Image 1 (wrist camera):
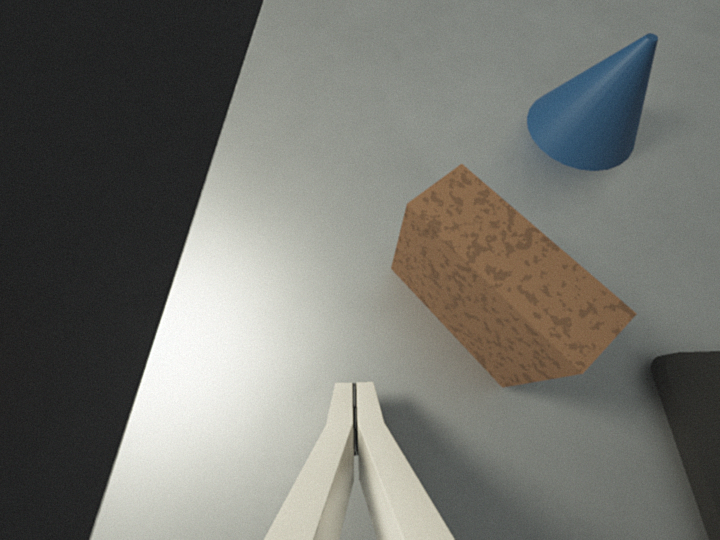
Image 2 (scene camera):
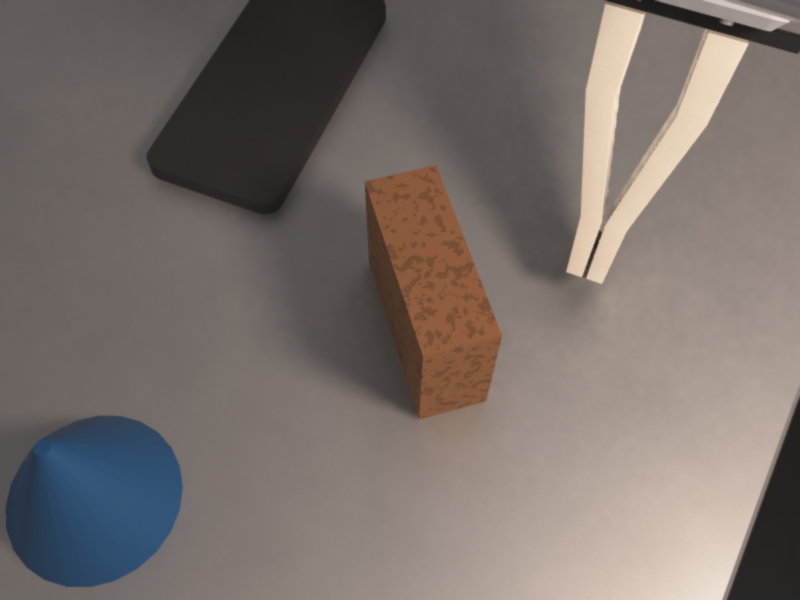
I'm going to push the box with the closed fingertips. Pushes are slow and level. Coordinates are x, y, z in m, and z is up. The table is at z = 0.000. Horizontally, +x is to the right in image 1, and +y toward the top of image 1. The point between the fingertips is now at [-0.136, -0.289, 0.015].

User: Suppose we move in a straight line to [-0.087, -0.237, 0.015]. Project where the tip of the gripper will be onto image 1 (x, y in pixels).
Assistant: [456, 292]

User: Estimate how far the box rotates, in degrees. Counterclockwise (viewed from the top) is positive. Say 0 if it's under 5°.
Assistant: -20

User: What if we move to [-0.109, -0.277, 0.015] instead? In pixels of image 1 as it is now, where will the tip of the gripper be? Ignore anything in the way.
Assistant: [417, 377]

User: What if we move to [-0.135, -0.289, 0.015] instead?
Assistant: [358, 407]

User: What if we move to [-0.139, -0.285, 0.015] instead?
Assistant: [349, 398]
